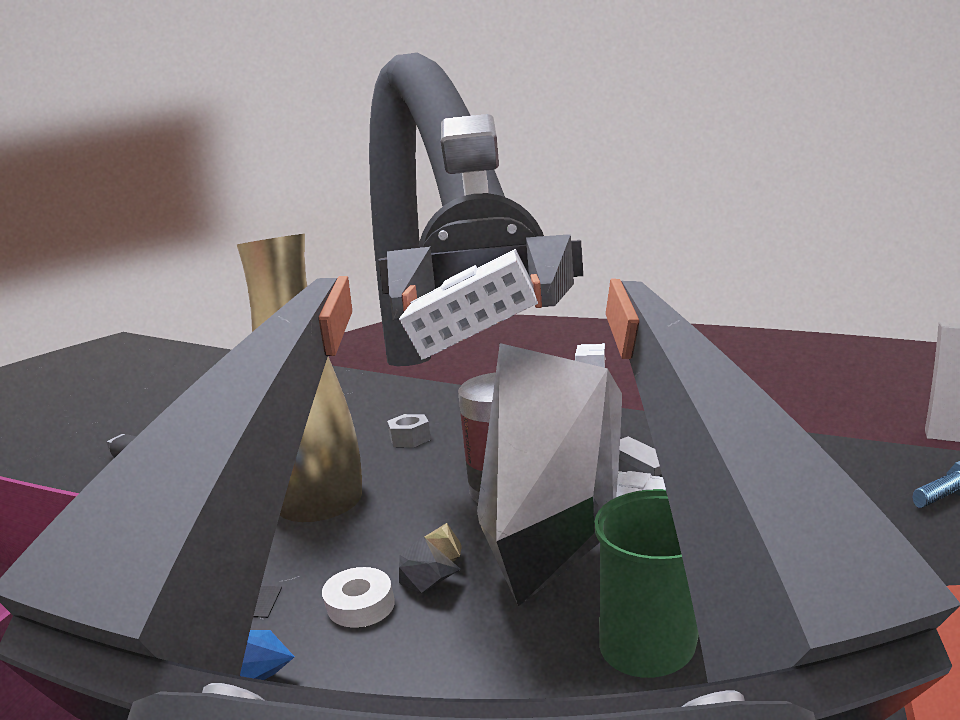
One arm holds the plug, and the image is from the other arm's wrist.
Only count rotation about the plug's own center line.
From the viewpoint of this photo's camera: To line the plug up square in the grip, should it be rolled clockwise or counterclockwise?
clockwise
